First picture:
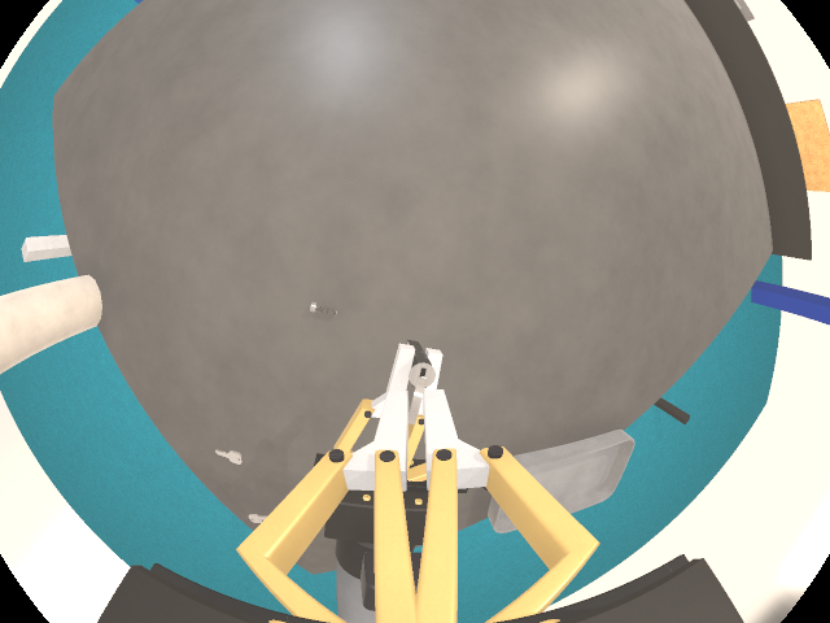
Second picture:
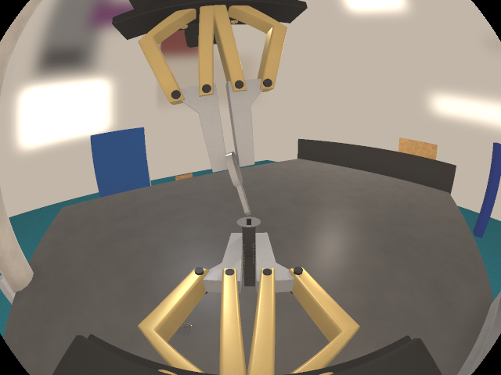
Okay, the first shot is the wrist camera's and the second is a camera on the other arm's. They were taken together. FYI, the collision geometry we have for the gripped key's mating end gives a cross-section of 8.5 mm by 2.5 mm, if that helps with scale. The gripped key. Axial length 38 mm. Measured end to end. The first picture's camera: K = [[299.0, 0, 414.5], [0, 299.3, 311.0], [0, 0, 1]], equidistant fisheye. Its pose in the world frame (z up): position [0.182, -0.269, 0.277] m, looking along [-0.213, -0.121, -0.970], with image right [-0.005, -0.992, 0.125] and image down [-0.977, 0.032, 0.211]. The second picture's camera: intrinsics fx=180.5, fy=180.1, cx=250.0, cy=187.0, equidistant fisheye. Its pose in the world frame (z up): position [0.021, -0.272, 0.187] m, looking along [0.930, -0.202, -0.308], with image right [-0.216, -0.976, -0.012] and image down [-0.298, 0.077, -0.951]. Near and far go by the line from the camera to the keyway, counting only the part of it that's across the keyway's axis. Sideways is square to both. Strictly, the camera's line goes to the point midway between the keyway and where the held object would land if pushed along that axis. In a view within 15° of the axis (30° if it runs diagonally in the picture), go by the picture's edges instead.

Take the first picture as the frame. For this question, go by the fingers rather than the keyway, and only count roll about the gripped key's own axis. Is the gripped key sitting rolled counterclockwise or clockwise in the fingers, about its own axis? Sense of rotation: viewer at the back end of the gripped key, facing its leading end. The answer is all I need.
Clockwise
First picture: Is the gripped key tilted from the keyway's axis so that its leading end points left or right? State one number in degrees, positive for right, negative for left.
12.6
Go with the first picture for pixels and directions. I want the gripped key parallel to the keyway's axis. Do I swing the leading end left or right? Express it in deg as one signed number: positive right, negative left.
-12.6
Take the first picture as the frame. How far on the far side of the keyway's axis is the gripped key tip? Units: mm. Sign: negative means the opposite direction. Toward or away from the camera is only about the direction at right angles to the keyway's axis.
0
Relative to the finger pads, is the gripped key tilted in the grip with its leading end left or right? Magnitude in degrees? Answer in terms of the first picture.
Right, 6.8°
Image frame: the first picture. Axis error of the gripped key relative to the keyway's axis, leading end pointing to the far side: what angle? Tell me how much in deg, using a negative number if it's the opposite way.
8.7
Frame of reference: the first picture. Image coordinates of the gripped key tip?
[423, 379]
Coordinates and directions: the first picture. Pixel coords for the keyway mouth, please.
[422, 375]
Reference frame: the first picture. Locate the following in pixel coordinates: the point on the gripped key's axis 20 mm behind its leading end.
[419, 393]
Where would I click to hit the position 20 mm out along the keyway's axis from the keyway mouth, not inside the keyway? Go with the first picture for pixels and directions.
[429, 391]
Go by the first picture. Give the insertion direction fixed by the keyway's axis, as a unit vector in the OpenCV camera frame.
[-0.14, -0.16, 0.98]
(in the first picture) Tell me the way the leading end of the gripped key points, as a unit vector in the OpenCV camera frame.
[0.12, -0.11, 0.99]
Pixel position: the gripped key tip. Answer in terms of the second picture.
[248, 214]
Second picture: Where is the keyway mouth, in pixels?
[248, 221]
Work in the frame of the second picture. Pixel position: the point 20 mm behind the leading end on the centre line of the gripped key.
[238, 182]
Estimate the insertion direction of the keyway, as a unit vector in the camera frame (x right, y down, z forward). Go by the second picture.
[0.01, 0.97, 0.26]
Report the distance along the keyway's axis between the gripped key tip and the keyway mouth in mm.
5 mm
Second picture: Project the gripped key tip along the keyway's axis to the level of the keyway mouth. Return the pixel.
[248, 221]
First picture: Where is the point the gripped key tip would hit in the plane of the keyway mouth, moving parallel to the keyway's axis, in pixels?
[422, 375]
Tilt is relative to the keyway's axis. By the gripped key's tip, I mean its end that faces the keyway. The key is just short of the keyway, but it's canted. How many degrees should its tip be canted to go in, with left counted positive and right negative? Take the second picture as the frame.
+15.3°
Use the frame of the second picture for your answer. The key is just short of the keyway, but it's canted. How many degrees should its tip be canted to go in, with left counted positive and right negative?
+15.3°
